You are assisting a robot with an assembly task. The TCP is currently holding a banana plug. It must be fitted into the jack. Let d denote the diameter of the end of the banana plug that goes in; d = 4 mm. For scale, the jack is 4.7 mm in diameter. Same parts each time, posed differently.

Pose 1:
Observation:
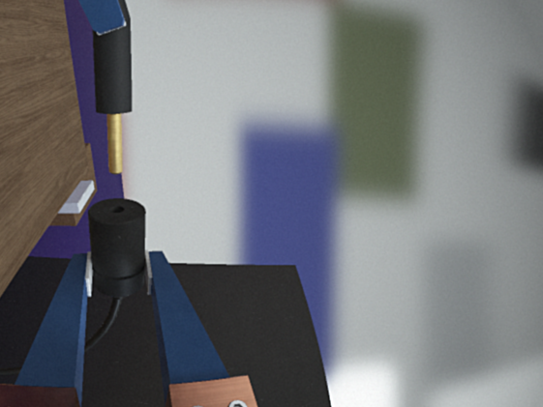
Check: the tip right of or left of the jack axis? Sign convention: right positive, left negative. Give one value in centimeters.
0.00
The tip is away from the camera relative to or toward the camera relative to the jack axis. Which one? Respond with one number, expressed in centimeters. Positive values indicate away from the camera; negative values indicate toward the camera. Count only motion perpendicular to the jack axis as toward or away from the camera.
0.00
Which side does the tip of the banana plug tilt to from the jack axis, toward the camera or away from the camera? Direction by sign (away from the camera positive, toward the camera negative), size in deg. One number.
0
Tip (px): (115, 172)
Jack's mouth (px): (116, 209)
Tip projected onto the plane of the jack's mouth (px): (116, 209)

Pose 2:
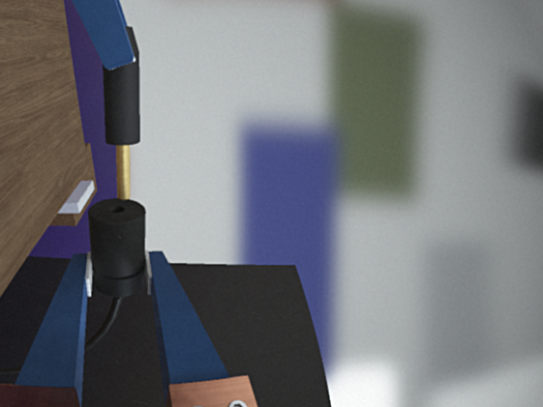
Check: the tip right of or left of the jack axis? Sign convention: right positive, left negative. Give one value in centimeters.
0.22
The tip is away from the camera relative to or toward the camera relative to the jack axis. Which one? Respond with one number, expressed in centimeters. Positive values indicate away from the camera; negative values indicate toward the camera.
0.21
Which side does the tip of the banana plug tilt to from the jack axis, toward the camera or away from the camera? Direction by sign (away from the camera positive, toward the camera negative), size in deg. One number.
0
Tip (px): (123, 198)
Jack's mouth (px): (116, 209)
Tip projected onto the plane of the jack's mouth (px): (124, 206)

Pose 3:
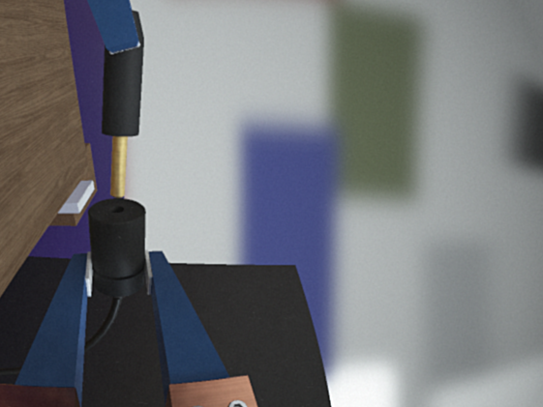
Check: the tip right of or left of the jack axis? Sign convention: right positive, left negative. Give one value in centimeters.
0.03
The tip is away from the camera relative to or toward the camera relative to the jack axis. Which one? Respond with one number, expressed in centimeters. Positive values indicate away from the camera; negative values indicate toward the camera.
-0.48
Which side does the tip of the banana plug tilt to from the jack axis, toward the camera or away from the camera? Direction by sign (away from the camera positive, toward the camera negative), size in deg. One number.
-2
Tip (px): (117, 196)
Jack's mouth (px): (116, 209)
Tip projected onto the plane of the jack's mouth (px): (117, 216)

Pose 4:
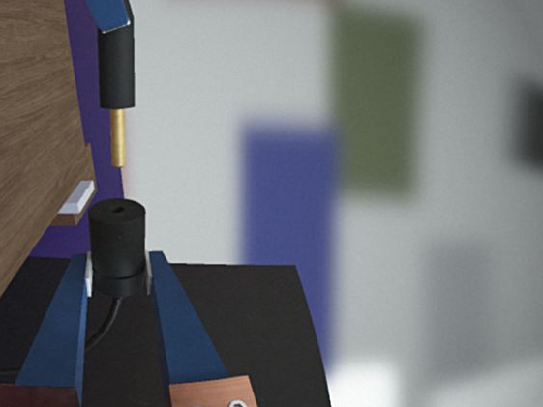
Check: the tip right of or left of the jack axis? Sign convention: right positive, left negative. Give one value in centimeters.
0.09
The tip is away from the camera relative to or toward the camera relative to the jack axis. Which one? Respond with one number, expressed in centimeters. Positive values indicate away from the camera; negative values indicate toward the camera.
0.35
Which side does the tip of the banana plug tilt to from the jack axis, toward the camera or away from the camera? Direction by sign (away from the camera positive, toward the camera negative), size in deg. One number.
0
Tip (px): (118, 166)
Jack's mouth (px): (116, 209)
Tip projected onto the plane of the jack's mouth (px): (119, 204)

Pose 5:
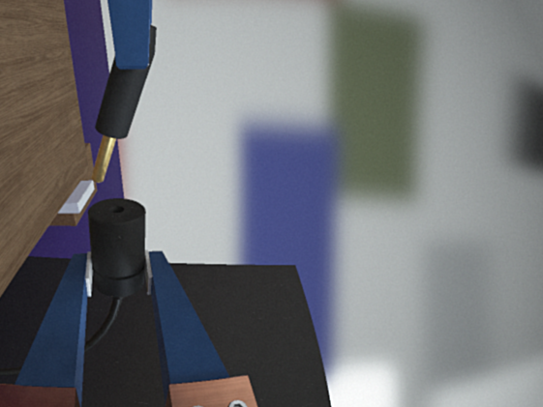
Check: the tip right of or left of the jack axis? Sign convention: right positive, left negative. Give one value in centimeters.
-0.58
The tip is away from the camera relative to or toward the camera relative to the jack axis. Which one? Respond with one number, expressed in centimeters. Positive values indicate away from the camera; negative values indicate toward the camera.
0.88
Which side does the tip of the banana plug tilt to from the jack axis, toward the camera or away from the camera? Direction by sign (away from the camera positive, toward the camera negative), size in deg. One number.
13
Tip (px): (97, 180)
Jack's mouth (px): (116, 209)
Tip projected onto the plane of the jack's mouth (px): (97, 198)

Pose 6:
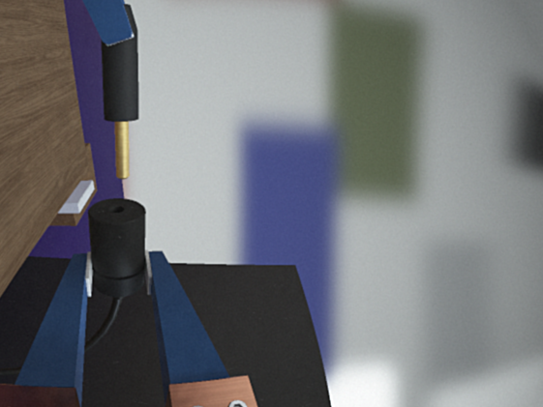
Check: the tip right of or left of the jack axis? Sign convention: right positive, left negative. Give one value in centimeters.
0.20
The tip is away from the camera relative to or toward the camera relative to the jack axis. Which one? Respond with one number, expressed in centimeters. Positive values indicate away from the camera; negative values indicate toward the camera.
0.33
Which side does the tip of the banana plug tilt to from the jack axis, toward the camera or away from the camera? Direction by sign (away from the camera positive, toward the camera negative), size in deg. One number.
0
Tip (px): (122, 177)
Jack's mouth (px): (116, 209)
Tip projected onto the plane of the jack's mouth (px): (123, 204)

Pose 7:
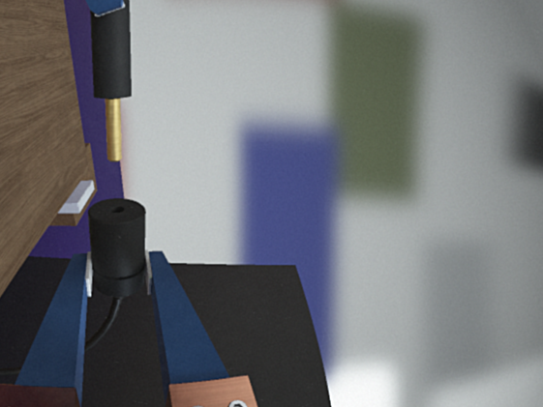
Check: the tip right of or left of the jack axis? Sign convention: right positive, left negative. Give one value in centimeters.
-0.02
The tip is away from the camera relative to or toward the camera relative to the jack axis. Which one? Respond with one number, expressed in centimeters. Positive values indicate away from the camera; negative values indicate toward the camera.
-0.22
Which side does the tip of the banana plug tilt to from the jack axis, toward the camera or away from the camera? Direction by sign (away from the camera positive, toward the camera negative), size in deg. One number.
0
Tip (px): (114, 160)
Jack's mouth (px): (116, 209)
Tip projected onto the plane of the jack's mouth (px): (116, 212)

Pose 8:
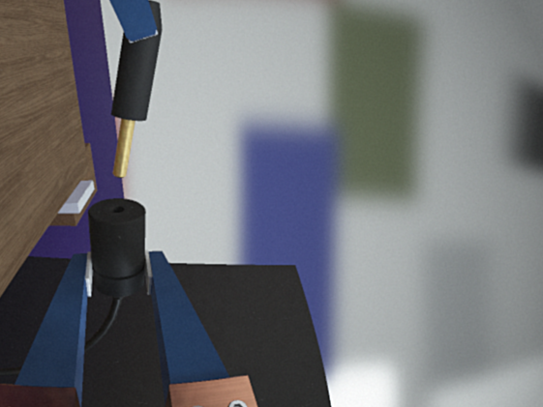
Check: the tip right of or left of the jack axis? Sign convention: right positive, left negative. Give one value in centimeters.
0.10
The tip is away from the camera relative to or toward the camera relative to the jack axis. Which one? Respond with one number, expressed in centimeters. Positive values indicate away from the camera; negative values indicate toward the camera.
0.11
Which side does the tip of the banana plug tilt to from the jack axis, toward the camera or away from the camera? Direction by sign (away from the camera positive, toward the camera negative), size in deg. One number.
1
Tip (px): (119, 176)
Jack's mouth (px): (116, 209)
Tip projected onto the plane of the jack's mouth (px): (119, 207)
